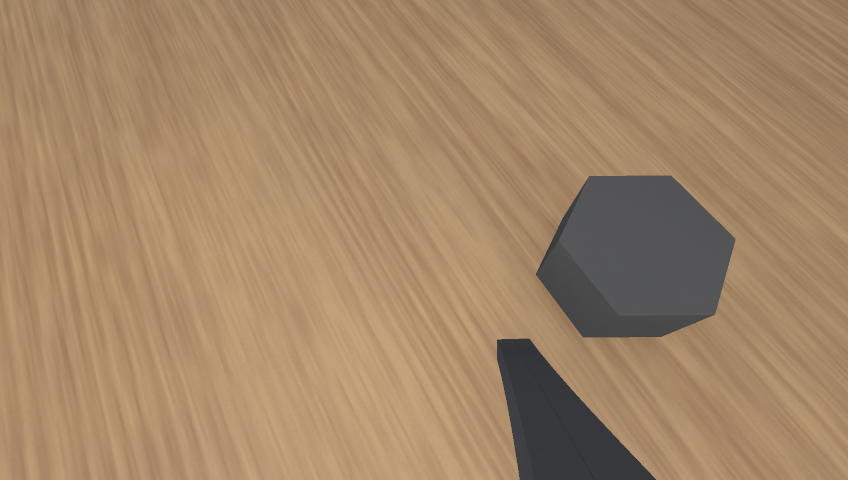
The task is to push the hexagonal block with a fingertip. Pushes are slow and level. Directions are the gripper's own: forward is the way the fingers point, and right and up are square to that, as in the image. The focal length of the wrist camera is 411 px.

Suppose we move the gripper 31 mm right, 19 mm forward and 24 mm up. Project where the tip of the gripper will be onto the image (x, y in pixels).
(587, 259)

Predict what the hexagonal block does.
It slides, and turns clockwise by about 20° (seen from above).

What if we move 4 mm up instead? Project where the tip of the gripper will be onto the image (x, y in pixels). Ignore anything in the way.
(512, 334)
